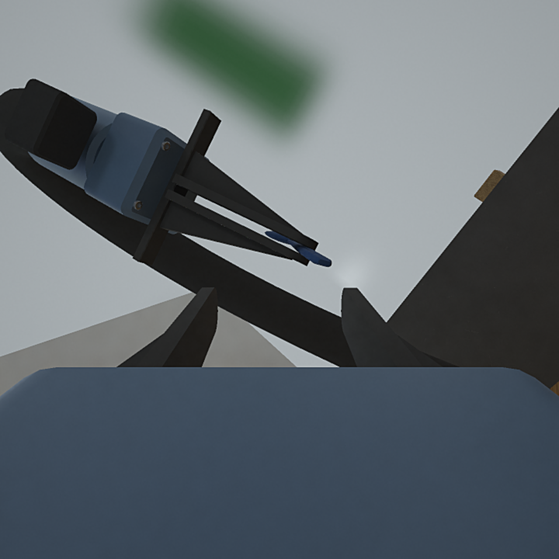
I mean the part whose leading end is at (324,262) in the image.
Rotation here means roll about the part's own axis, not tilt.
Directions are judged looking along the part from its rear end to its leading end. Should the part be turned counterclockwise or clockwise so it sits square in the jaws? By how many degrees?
Counterclockwise, 12°
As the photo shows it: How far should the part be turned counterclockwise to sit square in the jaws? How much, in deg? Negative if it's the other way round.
-12
